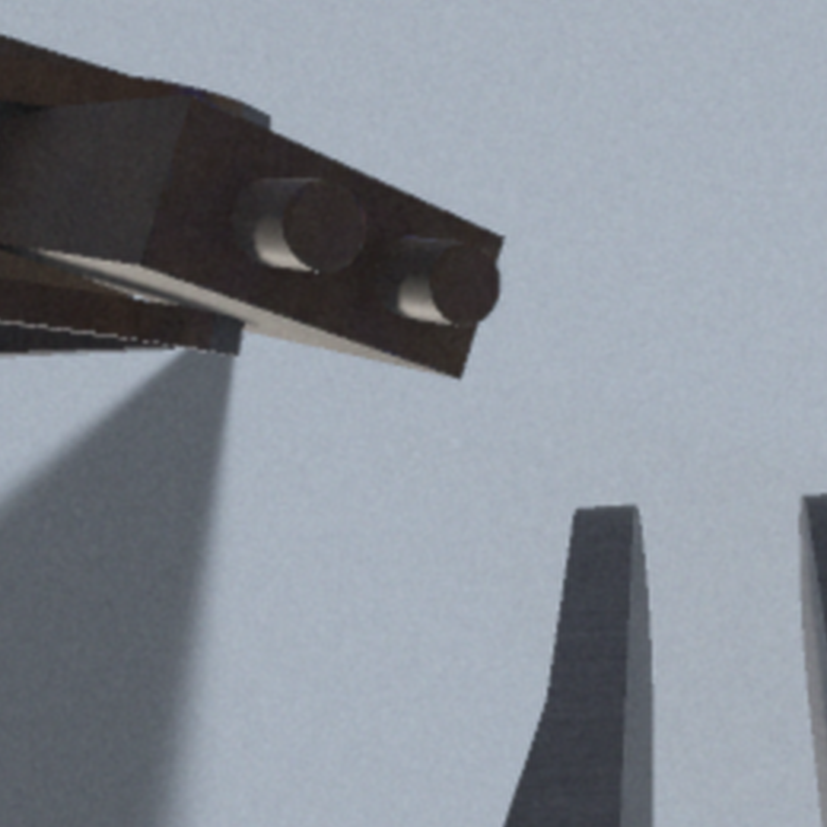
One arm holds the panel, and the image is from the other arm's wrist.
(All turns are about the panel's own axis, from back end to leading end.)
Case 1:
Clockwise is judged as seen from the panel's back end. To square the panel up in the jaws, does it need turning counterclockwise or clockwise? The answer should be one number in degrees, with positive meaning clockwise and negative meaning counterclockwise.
8
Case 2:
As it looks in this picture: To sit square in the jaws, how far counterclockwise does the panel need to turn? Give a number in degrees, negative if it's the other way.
8
